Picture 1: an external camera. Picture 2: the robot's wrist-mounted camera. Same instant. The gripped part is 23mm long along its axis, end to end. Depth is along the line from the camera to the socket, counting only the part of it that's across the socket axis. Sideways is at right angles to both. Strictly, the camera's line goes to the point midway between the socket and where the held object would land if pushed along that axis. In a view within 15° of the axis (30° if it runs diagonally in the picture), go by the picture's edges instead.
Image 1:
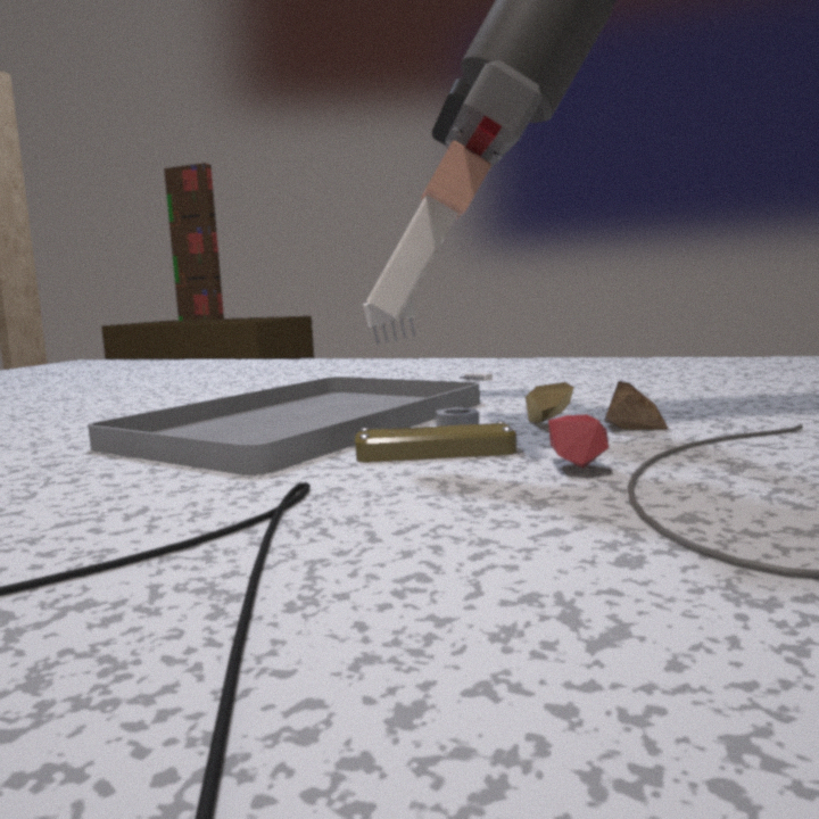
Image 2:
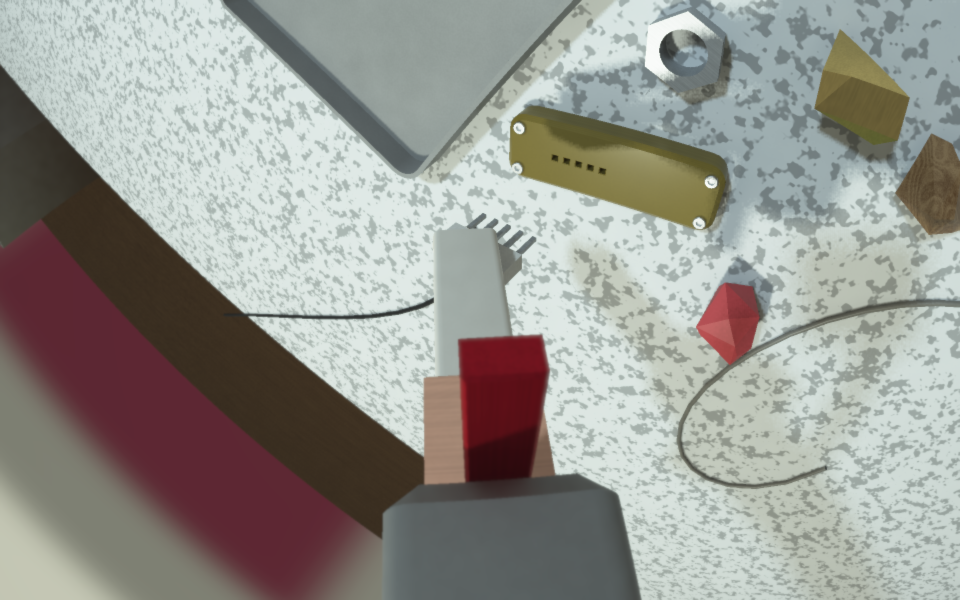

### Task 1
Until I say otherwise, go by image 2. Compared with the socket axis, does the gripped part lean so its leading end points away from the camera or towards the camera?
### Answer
towards
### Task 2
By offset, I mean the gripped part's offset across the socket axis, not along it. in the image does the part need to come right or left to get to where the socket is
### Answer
right
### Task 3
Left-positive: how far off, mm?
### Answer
5.2 mm
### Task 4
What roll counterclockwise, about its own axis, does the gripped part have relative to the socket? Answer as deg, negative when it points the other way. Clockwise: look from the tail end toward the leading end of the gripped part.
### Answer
0.0
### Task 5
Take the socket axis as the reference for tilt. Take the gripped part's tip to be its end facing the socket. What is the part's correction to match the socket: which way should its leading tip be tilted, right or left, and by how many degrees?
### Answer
Left, 6.8 degrees
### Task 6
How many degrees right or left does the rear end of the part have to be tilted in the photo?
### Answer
6.8° right.
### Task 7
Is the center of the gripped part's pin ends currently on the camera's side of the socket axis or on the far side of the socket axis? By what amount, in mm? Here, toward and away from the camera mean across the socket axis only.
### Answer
3.0 mm to the far side
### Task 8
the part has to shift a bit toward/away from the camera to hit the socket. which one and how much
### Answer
toward, 3.0 mm
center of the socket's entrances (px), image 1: [411, 432]
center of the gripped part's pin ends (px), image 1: [396, 340]
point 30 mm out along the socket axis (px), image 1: [408, 379]
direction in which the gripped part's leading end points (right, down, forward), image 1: [0.22, 0.94, 0.25]
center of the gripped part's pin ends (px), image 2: [508, 226]
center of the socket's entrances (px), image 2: [578, 164]
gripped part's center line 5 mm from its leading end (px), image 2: [499, 234]
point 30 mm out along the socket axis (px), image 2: [550, 199]
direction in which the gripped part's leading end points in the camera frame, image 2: [0.62, -0.60, 0.50]
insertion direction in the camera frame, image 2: [0.47, -0.61, 0.63]
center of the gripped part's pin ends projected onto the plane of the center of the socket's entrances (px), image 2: [564, 161]
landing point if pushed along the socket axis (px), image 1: [400, 432]
